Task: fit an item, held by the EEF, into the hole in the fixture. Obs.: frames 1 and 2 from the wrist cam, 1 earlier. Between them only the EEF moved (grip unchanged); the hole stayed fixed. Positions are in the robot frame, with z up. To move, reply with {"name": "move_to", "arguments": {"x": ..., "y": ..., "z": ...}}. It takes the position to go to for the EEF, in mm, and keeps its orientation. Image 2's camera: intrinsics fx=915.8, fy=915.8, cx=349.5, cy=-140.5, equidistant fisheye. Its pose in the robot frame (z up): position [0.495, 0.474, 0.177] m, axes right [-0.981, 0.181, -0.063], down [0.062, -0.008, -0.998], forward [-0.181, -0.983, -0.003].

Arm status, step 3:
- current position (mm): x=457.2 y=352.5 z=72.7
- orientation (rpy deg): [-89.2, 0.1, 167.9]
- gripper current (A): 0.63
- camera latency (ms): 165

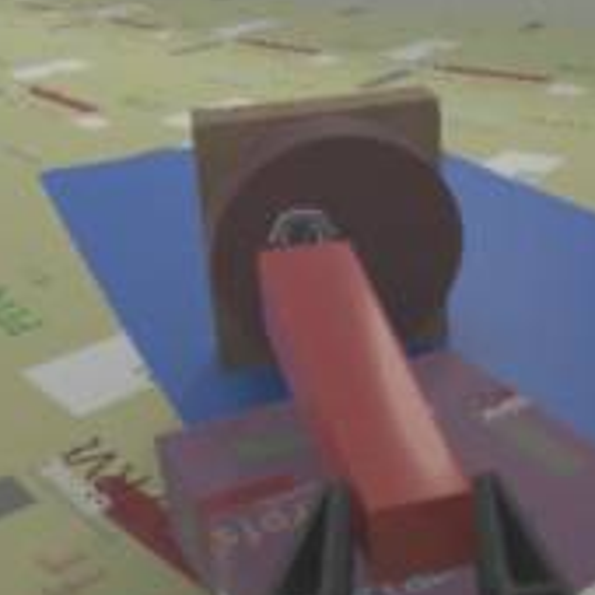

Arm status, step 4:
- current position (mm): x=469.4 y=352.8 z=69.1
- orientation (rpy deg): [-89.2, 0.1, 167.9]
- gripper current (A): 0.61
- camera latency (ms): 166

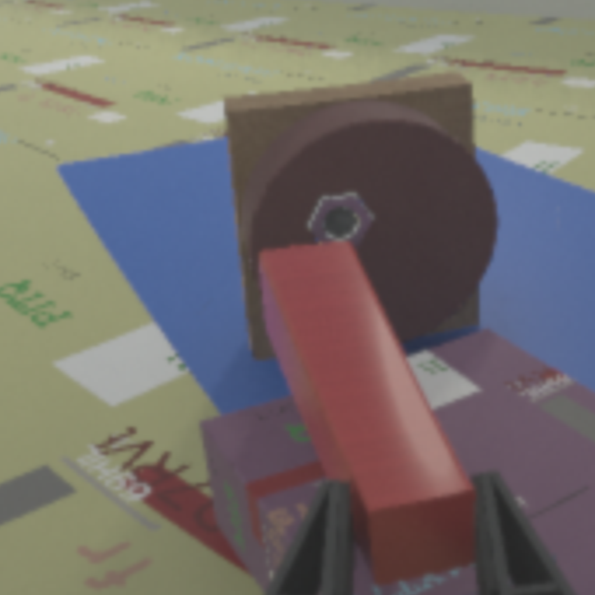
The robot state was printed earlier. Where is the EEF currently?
x=469.4 y=352.8 z=69.1
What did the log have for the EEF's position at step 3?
x=457.2 y=352.5 z=72.7
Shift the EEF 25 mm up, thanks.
{"name": "move_to", "arguments": {"x": 469.4, "y": 352.8, "z": 94.1}}
